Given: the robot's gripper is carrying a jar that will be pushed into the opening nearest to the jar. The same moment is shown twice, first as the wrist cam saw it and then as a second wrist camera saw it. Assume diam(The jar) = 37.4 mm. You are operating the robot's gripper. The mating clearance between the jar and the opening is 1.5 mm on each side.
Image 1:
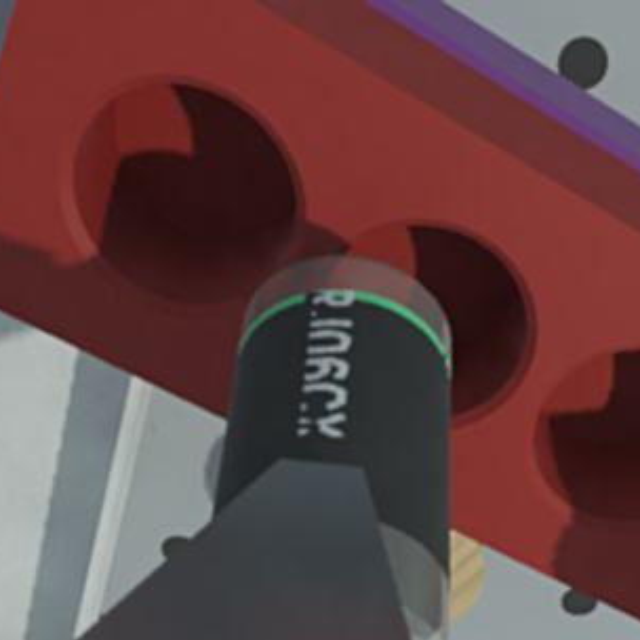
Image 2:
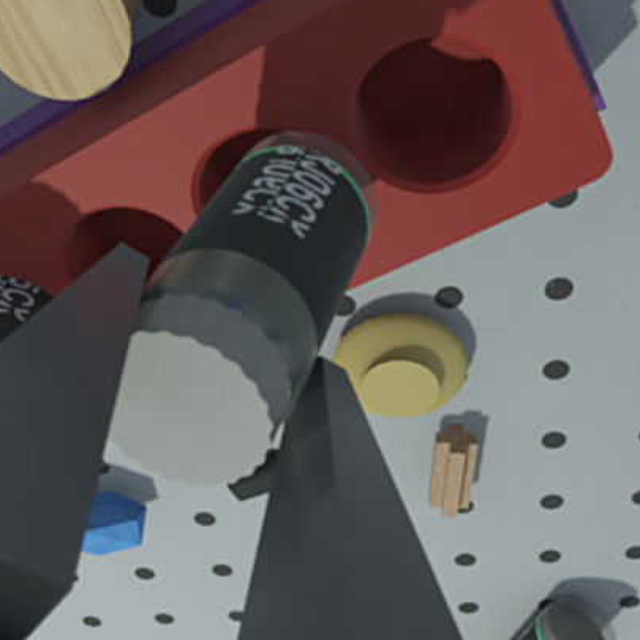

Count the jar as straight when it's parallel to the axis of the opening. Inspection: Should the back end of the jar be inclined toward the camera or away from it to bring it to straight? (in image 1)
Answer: The back end should be inclined 12° toward the camera.

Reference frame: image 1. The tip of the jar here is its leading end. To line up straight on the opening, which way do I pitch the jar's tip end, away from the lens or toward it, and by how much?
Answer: Away from the lens, 12°

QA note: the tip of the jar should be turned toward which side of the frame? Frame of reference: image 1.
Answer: Right

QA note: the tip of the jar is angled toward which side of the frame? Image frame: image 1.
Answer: Left

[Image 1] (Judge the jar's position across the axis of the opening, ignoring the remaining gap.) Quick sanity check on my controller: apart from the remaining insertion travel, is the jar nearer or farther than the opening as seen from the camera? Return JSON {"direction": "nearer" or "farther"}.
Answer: {"direction": "nearer"}

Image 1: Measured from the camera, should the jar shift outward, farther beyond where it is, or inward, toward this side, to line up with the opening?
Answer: Outward

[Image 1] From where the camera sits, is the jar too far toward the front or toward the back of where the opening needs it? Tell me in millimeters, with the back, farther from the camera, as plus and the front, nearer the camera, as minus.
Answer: -3 mm

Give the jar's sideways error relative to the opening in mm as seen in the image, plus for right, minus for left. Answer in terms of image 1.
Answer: -13 mm

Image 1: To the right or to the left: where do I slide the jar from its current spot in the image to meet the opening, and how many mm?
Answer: To the right, 13 mm

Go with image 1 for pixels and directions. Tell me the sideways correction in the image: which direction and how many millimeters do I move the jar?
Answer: Right, 13 mm
